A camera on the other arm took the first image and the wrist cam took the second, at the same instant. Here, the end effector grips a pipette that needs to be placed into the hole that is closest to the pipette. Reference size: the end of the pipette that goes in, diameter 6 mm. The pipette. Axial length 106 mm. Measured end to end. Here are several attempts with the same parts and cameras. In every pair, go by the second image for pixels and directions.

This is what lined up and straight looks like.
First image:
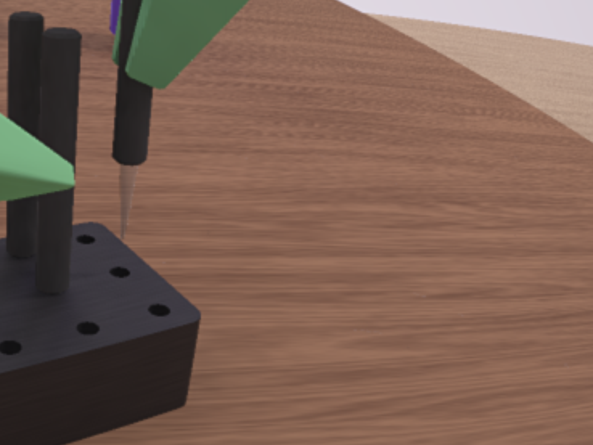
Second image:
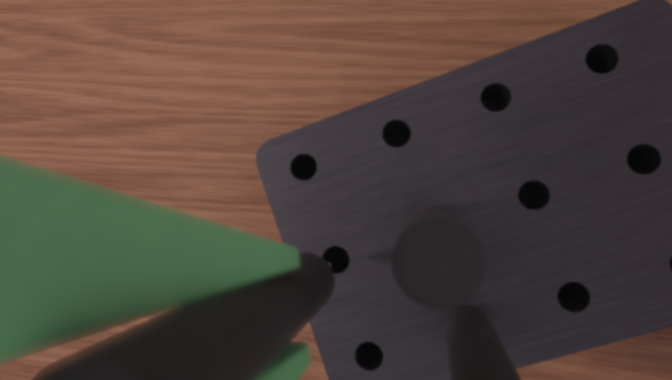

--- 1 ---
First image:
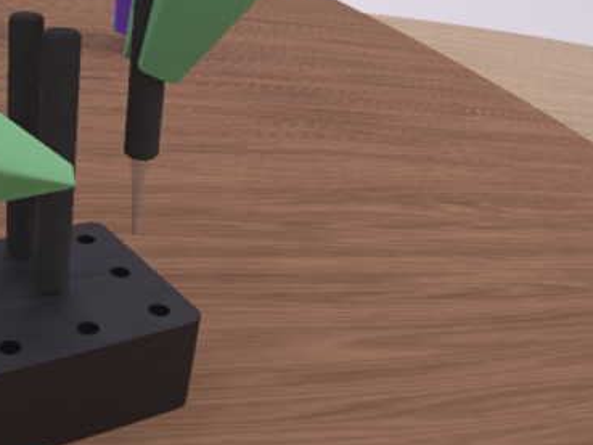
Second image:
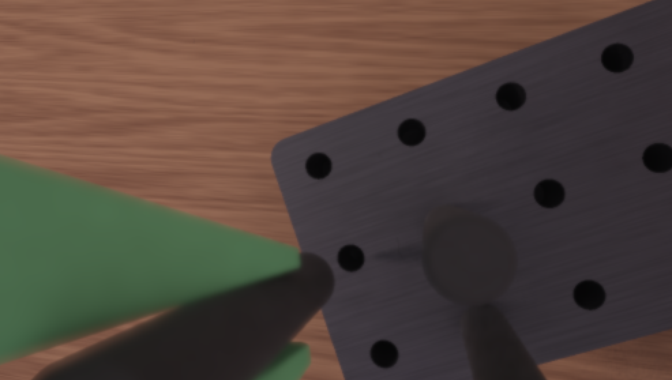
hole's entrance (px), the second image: [350, 258]

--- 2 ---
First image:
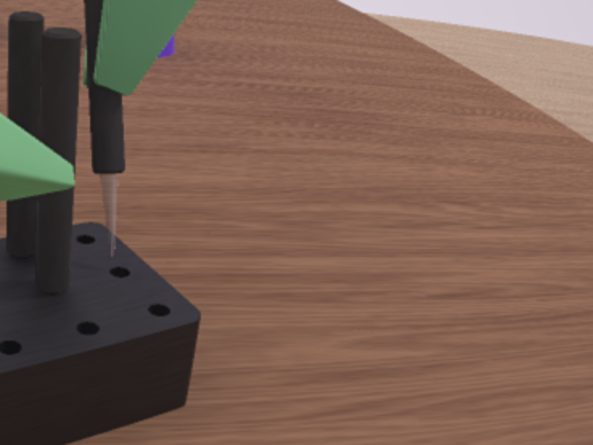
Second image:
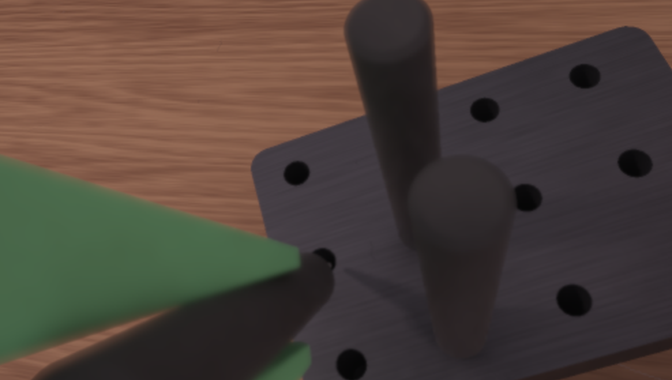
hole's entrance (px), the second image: [321, 261]

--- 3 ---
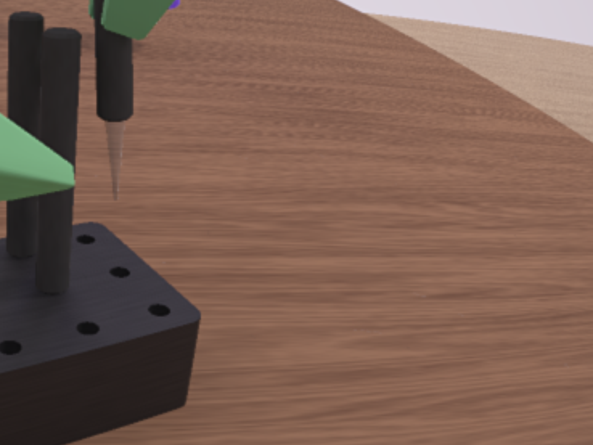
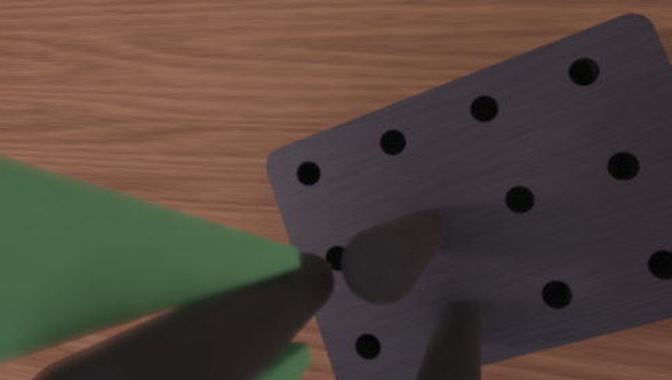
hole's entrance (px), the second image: [337, 258]

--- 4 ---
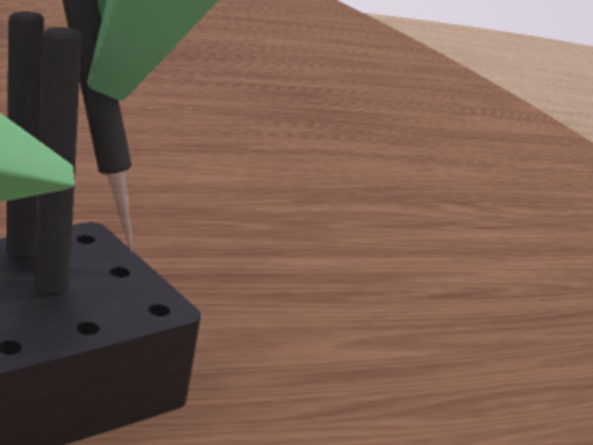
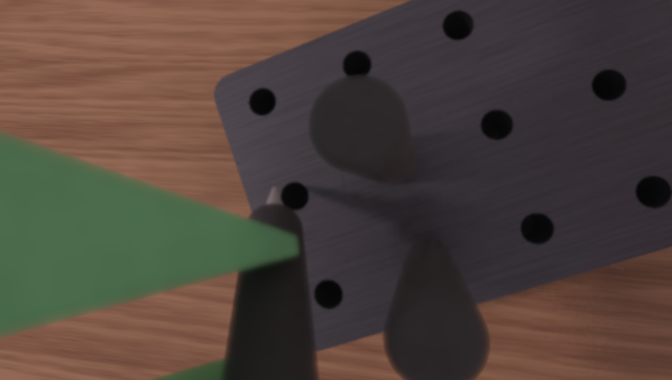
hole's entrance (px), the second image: [294, 196]

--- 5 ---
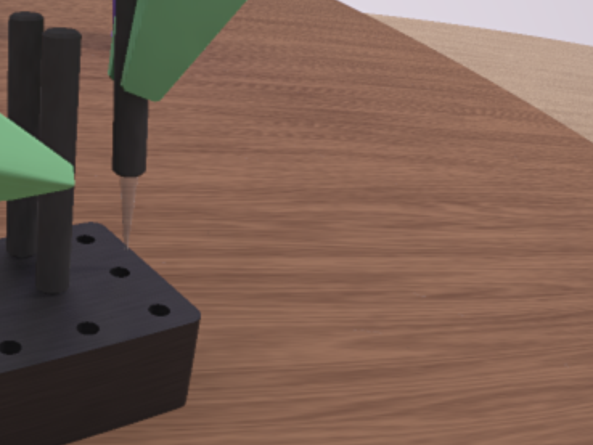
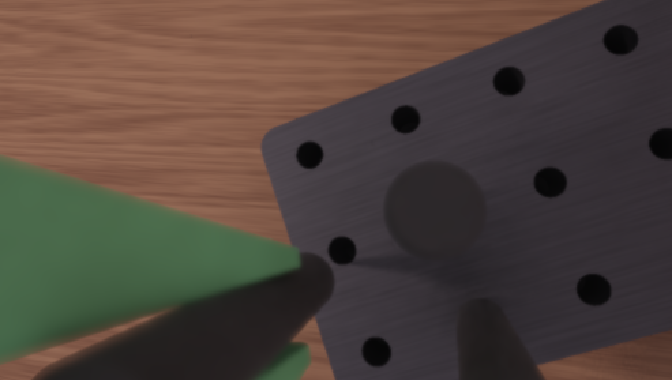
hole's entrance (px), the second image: [342, 250]
